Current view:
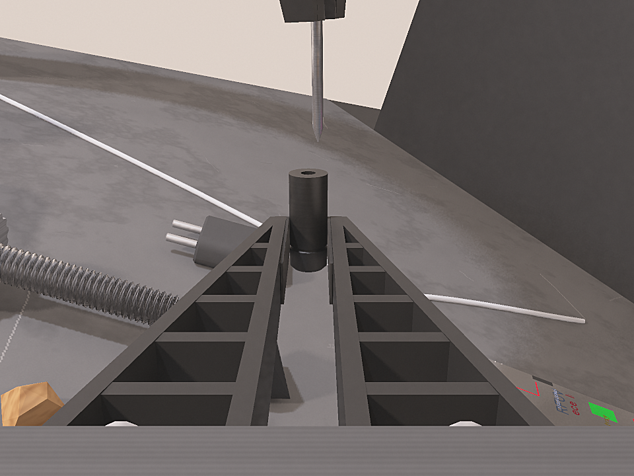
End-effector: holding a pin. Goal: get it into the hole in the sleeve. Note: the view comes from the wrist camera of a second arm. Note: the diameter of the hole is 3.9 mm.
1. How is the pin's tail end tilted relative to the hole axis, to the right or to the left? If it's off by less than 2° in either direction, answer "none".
none
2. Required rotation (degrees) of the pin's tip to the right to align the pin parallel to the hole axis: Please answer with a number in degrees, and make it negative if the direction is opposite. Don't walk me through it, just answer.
-1
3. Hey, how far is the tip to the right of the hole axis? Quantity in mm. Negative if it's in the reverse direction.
2.9
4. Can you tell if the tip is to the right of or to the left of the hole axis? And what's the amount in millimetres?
Right, 2.9 mm
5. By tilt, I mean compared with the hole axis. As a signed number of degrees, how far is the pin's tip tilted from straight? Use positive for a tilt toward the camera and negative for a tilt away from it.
-14°
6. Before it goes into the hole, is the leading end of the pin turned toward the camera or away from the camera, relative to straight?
away
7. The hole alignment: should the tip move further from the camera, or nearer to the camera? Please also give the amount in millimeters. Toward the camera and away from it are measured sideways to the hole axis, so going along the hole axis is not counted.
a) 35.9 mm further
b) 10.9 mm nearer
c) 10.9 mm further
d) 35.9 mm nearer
d
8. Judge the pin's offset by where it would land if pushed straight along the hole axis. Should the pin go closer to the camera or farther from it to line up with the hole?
Closer
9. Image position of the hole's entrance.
(308, 172)
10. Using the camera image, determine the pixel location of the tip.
(318, 141)
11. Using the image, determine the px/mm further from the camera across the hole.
0.9
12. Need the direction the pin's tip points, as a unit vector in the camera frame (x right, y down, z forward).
[0.01, 0.83, 0.55]
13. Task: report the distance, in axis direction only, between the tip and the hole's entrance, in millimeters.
1.3 mm
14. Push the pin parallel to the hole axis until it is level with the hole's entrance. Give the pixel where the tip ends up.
(318, 146)
